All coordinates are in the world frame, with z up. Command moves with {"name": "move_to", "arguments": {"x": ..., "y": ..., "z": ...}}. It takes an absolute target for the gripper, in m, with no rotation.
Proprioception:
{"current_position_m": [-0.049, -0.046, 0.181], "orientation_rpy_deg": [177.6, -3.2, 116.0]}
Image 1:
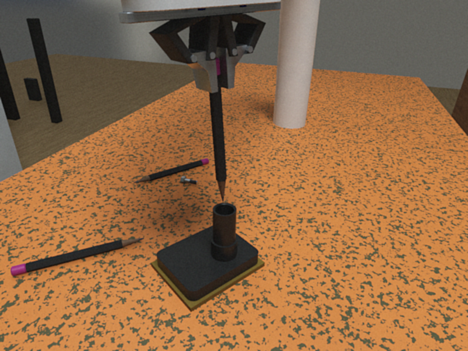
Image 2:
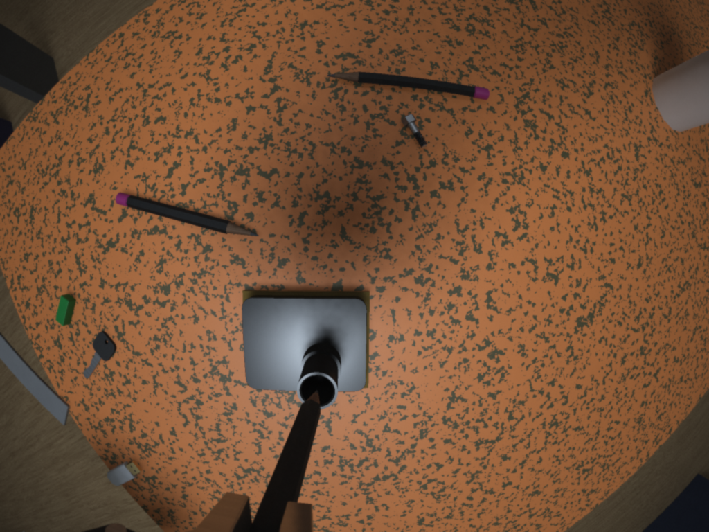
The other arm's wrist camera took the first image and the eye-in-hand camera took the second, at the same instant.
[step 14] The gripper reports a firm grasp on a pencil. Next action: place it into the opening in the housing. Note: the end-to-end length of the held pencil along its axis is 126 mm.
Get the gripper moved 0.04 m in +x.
{"name": "move_to", "arguments": {"x": -0.009, "y": -0.046, "z": 0.181}}
